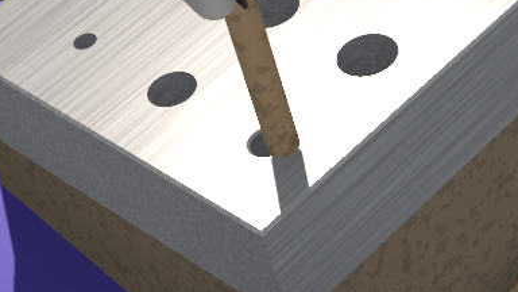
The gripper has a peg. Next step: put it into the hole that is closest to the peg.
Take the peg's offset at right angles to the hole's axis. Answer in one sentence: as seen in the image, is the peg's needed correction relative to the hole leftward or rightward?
Its needed correction is leftward.
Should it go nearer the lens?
No
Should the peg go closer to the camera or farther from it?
Farther
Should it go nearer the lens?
No
